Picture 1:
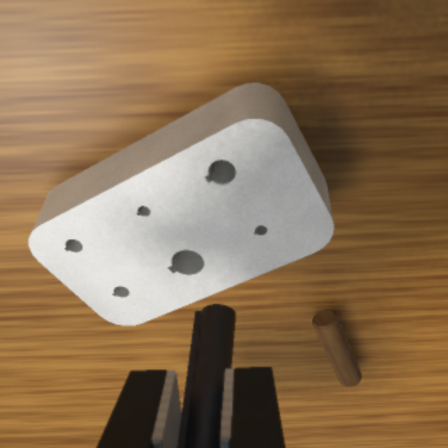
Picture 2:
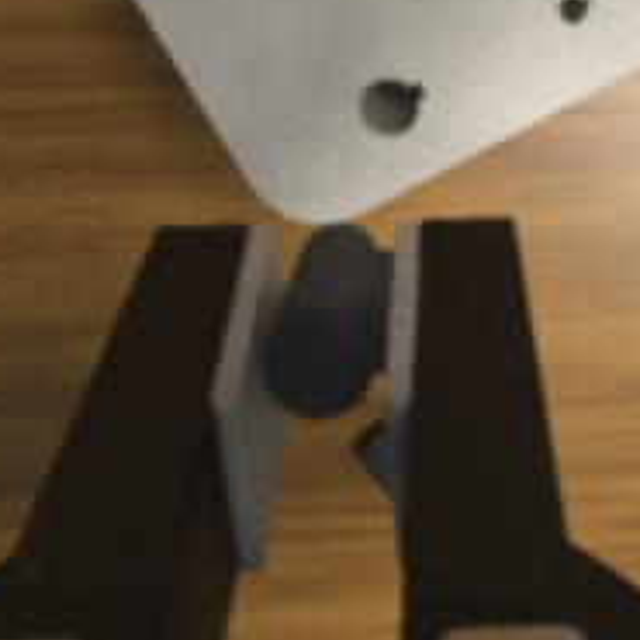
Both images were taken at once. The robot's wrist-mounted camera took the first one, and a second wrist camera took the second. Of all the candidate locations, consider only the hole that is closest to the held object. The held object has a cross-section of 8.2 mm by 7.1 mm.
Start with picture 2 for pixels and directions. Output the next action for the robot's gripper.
Swing the held object's back end 11° away from the camera, pivoting on its tip. Roll it 27° counterclockwise, as seen from its back end. Shift the held object 1 mm right and 1 mm towards the camera. Then slide it straight in.
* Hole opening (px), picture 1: (222, 172)
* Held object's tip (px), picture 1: (218, 313)
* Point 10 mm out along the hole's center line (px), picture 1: (221, 194)
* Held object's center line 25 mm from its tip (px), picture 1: (206, 431)
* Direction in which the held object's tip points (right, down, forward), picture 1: [0.04, -0.85, 0.52]
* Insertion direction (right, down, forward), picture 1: [-0.03, -0.74, 0.67]
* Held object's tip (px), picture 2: (340, 262)
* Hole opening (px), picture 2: (388, 107)
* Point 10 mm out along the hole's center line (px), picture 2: (383, 129)
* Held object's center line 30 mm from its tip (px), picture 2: (322, 347)
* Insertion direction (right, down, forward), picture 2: [-0.02, -0.26, 0.97]
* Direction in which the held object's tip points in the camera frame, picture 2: [-0.08, -0.08, 0.99]
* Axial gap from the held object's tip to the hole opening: 52 mm
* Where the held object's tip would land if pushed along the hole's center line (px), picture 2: (381, 110)
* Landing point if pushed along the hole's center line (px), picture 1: (225, 171)
